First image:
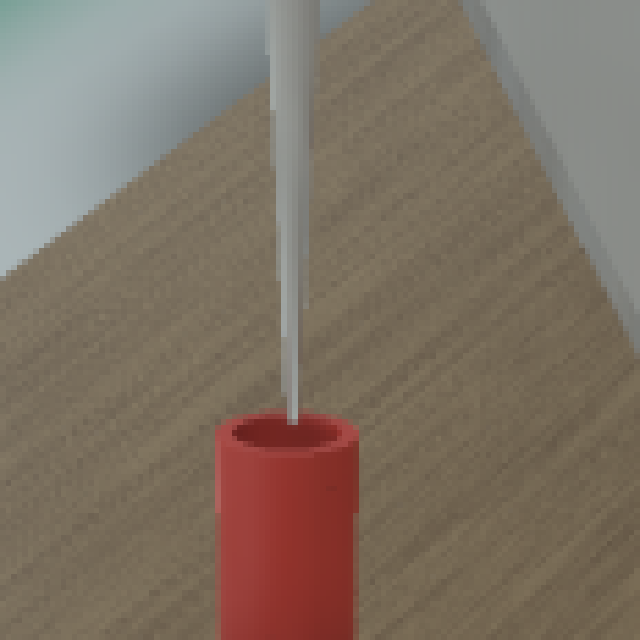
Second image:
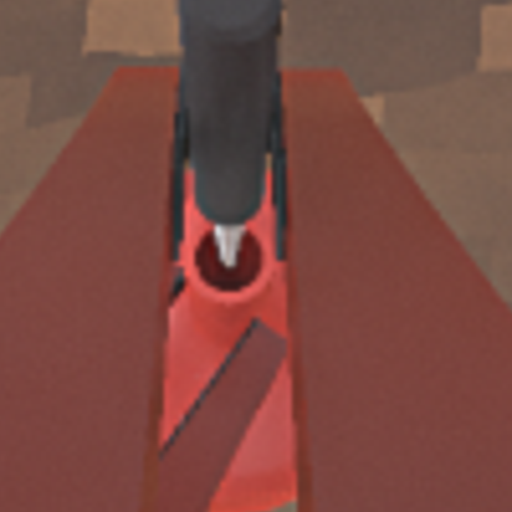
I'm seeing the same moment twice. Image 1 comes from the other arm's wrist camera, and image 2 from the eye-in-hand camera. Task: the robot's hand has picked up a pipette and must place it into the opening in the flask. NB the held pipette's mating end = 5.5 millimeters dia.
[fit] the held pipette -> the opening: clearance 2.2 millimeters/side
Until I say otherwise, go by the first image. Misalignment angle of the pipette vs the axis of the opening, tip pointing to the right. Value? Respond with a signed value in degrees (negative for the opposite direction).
0
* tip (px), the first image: (292, 420)
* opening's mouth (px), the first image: (286, 432)
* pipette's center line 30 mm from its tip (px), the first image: (293, 76)
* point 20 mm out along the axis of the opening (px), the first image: (286, 211)
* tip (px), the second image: (228, 263)
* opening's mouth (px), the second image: (229, 257)
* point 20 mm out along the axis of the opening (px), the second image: (229, 231)
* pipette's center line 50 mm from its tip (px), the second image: (229, 188)
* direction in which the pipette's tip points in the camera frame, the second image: [-0.04, 0.28, 0.96]
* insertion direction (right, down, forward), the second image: [-0.04, 0.28, 0.96]
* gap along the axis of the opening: 1.5 mm
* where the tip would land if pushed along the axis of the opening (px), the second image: (228, 265)
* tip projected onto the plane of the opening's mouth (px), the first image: (292, 435)
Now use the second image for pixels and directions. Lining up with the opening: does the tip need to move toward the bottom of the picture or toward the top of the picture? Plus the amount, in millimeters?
up, 1.1 mm
